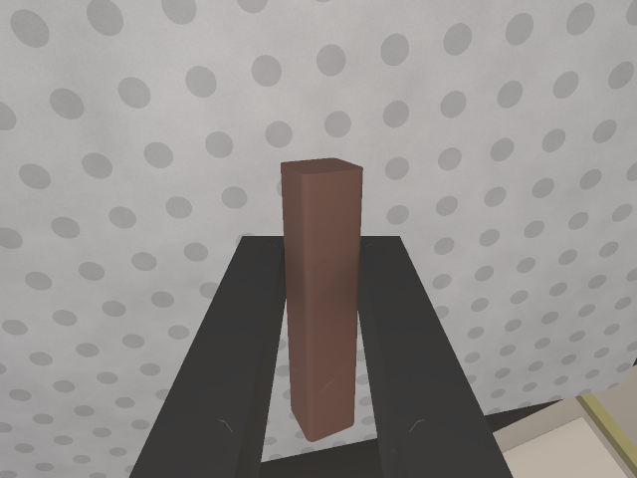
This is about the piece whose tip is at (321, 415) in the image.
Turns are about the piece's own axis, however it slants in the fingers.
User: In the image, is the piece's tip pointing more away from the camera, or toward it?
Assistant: Away
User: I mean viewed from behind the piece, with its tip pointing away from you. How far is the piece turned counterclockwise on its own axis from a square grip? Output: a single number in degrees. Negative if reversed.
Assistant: 26
